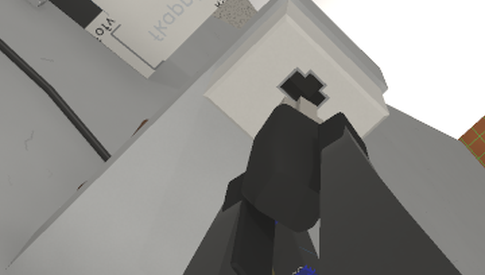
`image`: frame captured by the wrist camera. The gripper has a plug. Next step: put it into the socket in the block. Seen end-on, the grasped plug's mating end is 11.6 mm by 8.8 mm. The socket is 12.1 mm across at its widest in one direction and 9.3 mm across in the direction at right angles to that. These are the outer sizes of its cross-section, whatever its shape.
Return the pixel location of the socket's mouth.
(303, 92)
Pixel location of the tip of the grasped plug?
(297, 118)
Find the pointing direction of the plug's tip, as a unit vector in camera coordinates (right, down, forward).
[-0.04, -0.22, 0.97]
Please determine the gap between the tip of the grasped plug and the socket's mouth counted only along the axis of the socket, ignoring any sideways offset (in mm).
25 mm
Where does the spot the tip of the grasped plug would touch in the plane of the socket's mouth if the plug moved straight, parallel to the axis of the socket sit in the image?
(298, 87)
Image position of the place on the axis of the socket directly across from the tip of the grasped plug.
(302, 123)
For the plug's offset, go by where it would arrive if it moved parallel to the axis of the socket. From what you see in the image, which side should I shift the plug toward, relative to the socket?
The right
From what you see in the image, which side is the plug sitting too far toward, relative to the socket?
The left
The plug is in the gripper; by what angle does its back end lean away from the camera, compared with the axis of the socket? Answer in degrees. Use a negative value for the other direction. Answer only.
-1
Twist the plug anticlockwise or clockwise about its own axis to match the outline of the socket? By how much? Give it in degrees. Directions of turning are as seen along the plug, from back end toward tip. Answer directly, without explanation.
clockwise, 12°
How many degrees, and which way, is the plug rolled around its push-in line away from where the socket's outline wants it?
12° counterclockwise.
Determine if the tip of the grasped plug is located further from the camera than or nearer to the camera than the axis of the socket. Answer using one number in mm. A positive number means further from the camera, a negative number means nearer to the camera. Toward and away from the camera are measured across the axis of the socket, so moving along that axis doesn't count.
-1
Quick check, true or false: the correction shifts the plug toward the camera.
False
